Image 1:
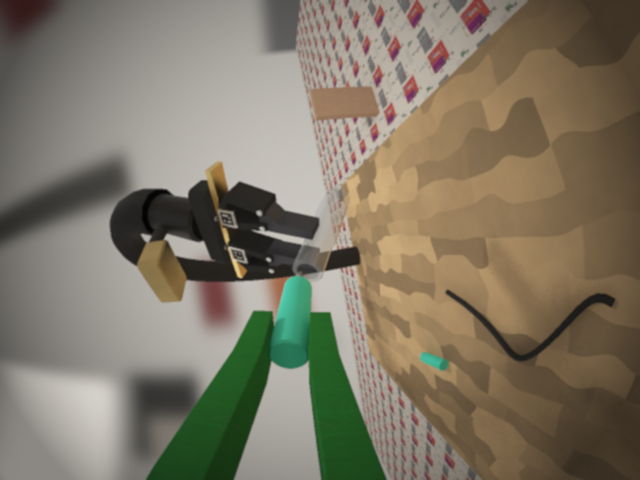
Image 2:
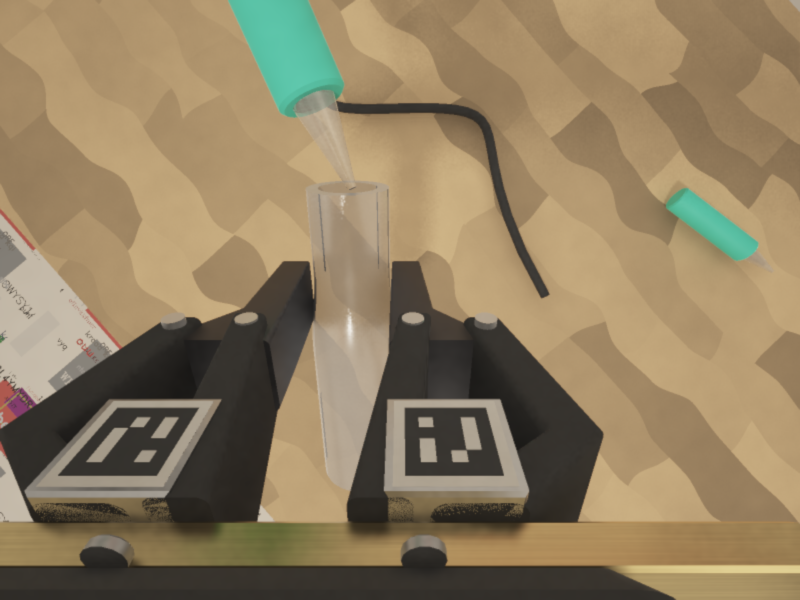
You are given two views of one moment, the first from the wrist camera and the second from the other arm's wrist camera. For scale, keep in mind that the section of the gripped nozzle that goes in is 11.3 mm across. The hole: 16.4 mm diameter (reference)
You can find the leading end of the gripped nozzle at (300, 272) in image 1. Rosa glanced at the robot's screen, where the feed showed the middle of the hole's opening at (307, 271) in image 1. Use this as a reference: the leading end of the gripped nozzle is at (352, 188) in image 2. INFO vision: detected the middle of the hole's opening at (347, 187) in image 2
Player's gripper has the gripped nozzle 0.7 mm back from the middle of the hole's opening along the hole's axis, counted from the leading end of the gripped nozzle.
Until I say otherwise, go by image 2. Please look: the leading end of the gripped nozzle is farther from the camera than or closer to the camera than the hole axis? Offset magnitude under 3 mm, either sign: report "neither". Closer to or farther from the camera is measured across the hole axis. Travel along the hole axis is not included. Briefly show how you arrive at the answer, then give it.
Image 2: leading end at (352, 188), hole at (347, 187)
Image 1: leading end at (300, 272), hole at (307, 271)
Let g be the gap along the axis, d the offset away from image 2's camera, and s the offset to the right in image 2
s ≈ 1.3 mm
In image 2 it looks -0.3 mm out along the axis: 0.98 g + 0.17 d = -0.3
In image 1 it looks -4.5 mm across the axis (right is positive): 0.92 d + 0.4 s = -4.5
Solving: g = 0.6 mm, d = -5.5 mm
So: closer
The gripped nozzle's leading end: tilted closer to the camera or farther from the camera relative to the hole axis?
closer
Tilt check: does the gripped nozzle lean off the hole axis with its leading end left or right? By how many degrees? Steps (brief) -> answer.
Leading end at (352, 188)
30 mm back along its center line: (302, 76)
If it were straight, that would be at (346, 57)
The difference has a component of 46.5 px left
At about 4.16 px/mm, that's 46.5 / 4.16 = 11.2 mm
Its rear end leans asin(11.2 / 30) = 22° that way, so its leading end points right
So: right, 22°
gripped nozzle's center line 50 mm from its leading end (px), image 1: (294, 310)
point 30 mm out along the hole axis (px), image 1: (294, 304)
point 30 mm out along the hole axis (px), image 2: (341, 62)
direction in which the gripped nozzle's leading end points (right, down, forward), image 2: [0.40, 0.90, 0.15]
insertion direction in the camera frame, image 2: [0.00, 0.90, 0.43]
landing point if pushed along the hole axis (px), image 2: (352, 191)
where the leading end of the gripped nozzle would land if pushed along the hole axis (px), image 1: (300, 272)
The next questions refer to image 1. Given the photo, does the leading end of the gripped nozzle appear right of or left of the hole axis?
left
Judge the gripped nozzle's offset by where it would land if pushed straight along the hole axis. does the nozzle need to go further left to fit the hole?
no
